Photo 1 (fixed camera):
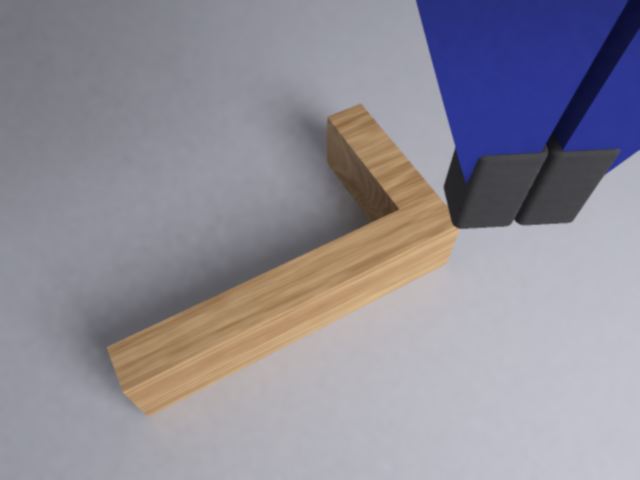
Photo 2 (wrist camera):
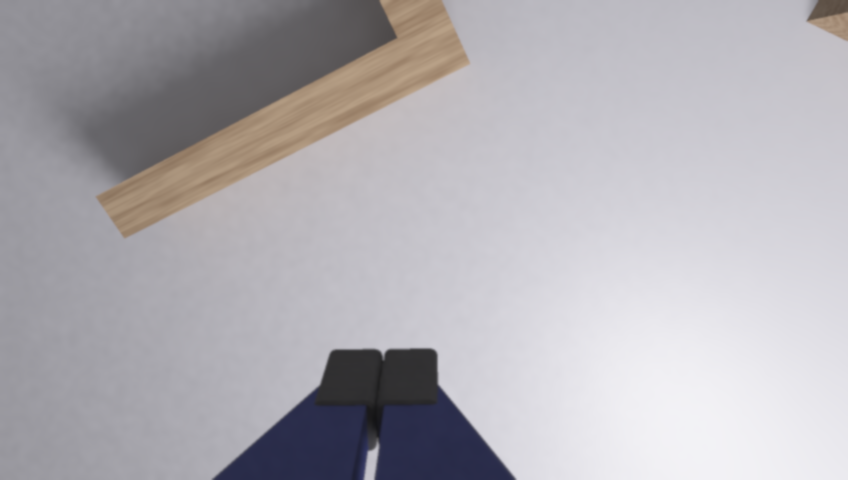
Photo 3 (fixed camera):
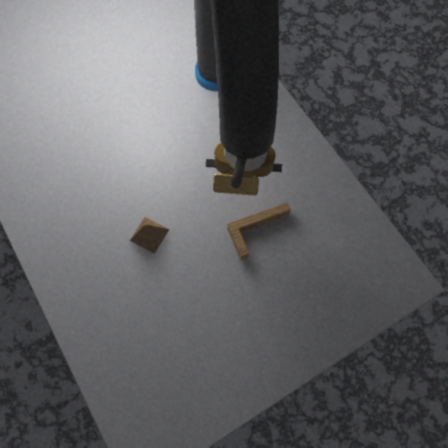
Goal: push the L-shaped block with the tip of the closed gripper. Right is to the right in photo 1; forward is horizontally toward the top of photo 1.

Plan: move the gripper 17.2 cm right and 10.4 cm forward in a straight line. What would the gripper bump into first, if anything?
Nothing
